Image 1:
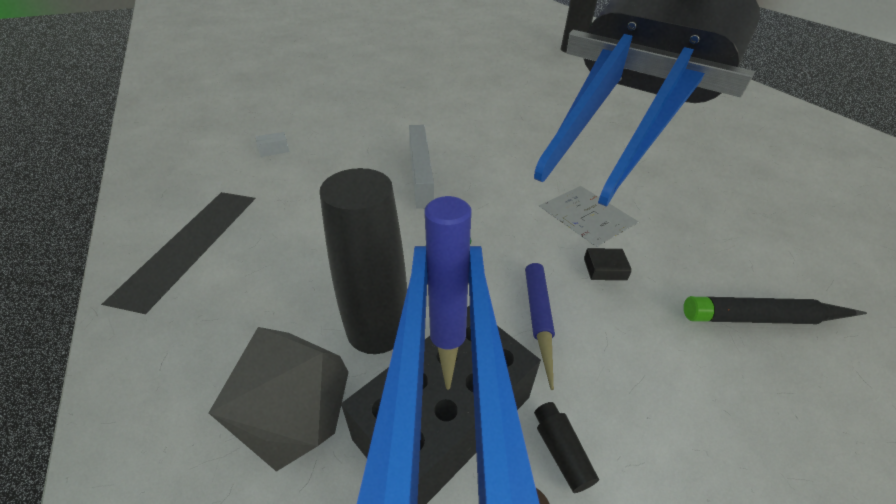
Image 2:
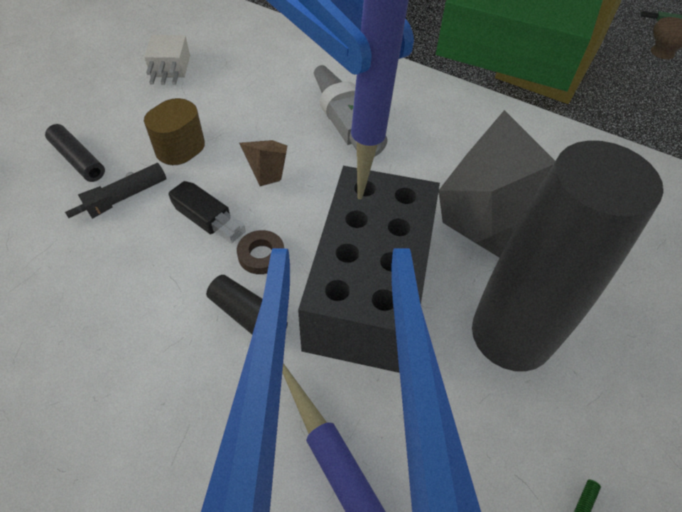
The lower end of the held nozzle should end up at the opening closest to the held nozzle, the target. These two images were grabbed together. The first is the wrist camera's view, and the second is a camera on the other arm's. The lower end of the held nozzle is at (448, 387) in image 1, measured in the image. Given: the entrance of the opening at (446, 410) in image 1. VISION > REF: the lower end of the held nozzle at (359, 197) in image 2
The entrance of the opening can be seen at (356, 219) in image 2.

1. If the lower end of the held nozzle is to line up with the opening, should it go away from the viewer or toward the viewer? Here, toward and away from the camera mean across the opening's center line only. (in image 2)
away
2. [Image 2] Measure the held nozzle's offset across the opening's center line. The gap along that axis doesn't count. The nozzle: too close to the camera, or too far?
Too close
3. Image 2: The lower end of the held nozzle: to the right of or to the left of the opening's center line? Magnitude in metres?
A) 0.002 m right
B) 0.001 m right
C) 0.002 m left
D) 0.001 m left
B
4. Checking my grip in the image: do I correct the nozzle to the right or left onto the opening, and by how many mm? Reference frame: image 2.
Left, 1 mm
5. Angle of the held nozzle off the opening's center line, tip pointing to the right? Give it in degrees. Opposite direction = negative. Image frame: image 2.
-2
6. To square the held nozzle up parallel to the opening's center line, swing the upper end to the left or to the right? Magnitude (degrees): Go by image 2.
left, 2°
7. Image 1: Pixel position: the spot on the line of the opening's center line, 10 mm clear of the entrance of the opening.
(446, 400)
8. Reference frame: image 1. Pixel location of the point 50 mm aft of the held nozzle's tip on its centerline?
(448, 317)
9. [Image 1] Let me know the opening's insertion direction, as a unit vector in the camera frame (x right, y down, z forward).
[-0.02, 0.73, 0.68]
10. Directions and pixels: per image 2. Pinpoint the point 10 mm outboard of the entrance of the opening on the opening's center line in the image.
(357, 205)
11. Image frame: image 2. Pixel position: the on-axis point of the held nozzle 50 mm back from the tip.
(371, 112)
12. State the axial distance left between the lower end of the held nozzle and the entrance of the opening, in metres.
0.018 m
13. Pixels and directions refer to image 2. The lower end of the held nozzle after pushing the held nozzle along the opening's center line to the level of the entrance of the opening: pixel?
(357, 222)
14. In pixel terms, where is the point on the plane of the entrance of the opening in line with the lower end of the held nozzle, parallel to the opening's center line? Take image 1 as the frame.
(447, 406)
